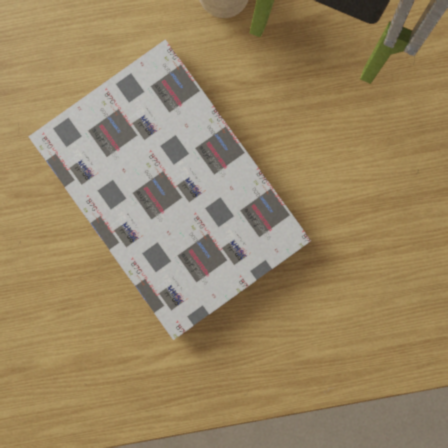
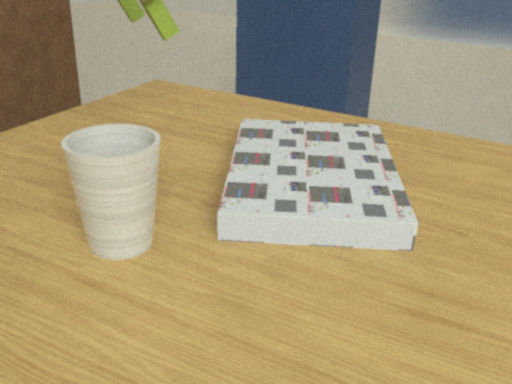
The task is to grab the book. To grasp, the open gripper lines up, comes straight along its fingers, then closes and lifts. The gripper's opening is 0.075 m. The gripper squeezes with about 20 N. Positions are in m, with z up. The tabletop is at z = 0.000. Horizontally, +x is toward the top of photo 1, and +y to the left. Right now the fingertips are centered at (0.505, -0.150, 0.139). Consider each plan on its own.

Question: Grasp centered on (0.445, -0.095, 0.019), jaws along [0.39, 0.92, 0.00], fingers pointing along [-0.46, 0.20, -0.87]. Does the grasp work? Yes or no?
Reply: No

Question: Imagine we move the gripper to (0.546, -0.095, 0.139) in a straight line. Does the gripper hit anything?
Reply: No
